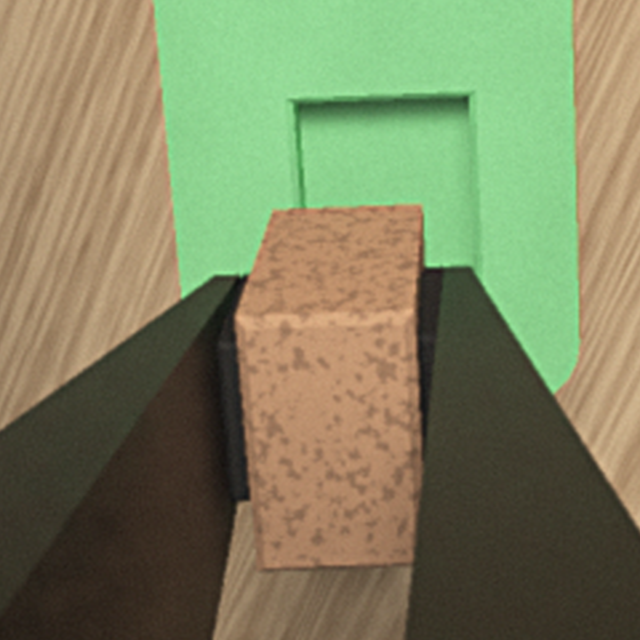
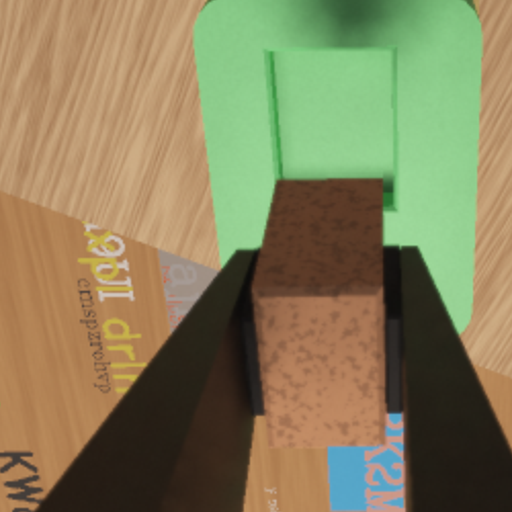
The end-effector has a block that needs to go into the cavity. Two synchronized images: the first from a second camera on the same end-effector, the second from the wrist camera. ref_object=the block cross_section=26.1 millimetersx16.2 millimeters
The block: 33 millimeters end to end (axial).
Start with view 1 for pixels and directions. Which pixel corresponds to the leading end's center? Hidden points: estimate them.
(355, 316)
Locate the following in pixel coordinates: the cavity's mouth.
(387, 221)
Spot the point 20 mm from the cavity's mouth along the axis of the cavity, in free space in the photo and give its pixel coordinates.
(379, 273)
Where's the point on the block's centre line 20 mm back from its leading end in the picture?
(342, 391)
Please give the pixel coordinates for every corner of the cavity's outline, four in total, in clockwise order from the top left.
(292, 104), (468, 98), (478, 332), (309, 338)
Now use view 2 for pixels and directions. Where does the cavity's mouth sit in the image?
(334, 134)
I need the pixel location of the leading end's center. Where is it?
(333, 250)
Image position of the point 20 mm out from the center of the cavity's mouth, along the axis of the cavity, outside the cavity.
(329, 178)
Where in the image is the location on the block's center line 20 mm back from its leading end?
(327, 320)
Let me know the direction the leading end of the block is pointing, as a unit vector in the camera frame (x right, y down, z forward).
[-0.03, -0.51, 0.86]
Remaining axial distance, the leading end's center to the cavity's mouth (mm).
40.8 mm
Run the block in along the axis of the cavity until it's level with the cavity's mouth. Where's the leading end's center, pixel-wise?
(342, 147)
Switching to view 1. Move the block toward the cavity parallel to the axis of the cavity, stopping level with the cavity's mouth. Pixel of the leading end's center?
(374, 201)
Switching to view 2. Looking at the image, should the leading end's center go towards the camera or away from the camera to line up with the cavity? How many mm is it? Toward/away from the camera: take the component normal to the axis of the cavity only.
2.6 mm towards
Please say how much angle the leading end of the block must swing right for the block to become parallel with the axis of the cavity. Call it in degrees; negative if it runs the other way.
0
